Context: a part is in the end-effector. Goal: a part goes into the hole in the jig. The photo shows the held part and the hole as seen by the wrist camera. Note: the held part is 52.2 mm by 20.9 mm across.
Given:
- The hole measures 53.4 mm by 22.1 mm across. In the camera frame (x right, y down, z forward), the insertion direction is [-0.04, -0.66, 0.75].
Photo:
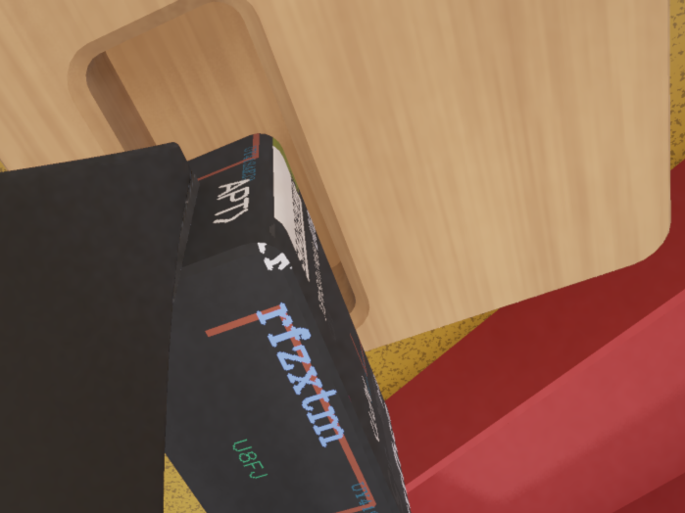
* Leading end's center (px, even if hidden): (274, 316)
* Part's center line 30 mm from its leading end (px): (276, 464)
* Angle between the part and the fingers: 0.0°
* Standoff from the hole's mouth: 10.2 mm
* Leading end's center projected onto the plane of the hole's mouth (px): (271, 277)
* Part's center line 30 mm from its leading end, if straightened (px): (287, 480)
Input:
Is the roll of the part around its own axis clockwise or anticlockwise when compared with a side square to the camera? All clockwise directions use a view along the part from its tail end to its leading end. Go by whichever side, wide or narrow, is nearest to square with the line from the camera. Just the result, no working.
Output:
Anticlockwise
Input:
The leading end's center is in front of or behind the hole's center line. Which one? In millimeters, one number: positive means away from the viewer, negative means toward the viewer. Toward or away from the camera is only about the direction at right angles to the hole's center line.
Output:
11.7
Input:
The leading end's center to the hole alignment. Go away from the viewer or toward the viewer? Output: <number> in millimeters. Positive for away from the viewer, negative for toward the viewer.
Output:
-11.7
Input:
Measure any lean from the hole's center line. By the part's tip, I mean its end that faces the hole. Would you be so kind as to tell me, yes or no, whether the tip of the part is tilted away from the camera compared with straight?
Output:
Yes
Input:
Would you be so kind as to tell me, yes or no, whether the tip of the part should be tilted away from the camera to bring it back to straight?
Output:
No
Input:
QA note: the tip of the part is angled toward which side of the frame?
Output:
Right
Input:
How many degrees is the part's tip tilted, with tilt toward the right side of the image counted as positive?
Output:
2.2°
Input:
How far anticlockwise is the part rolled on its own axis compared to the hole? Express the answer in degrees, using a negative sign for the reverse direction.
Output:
0.0
